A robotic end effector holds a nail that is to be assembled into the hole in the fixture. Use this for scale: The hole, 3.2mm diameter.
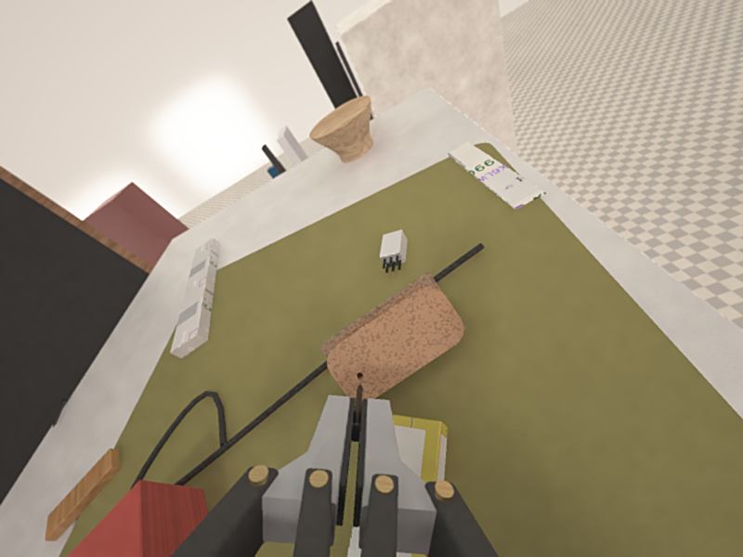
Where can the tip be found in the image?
(360, 384)
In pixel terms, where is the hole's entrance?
(359, 376)
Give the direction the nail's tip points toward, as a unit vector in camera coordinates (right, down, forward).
[0.00, -0.07, 1.00]
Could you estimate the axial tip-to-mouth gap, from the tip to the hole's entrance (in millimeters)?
13
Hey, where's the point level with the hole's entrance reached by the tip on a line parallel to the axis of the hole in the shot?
(361, 372)
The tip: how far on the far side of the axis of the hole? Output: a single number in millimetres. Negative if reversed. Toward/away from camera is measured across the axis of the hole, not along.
-2
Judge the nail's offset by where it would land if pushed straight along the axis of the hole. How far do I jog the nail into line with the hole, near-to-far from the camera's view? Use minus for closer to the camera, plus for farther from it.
+2 mm
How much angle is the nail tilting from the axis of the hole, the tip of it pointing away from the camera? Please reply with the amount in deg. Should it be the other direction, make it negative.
0
